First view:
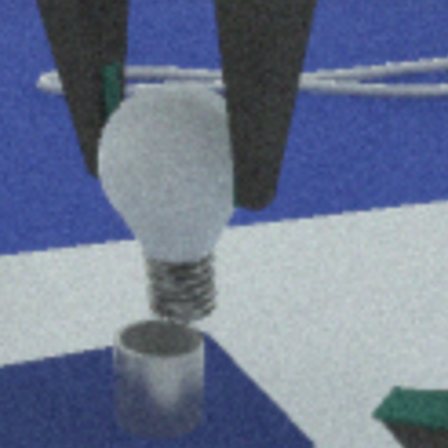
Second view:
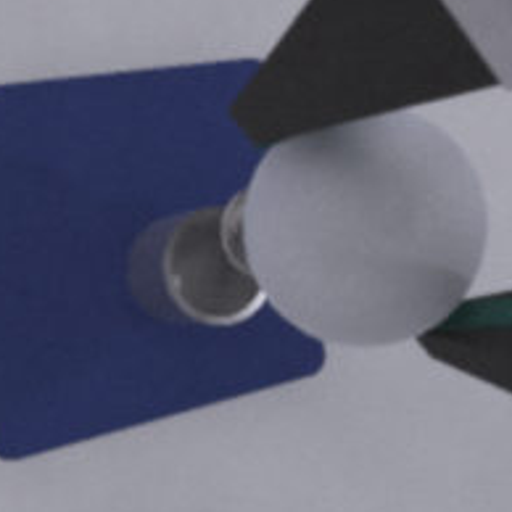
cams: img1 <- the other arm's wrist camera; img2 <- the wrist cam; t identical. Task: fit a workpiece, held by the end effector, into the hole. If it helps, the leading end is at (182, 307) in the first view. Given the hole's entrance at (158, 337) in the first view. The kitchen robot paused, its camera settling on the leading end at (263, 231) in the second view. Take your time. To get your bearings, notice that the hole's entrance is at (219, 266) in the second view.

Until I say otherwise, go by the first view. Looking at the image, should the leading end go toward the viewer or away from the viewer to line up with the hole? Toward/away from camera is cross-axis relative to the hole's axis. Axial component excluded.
Toward
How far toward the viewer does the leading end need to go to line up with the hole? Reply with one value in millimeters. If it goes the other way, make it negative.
7.2
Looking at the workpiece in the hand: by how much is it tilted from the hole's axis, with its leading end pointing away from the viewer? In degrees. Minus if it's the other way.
4
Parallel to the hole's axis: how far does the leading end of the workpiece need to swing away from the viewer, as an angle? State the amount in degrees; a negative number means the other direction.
-4
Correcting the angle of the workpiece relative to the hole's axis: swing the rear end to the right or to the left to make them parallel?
Right
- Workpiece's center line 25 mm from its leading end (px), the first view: (177, 211)
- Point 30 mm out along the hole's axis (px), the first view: (157, 216)
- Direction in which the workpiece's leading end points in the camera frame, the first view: [0.06, 0.88, 0.47]
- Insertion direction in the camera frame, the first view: [0.01, 0.91, 0.41]
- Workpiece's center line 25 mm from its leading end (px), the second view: (325, 228)
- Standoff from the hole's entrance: 4.2 mm
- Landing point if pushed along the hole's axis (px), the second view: (253, 232)
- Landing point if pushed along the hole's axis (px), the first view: (181, 323)
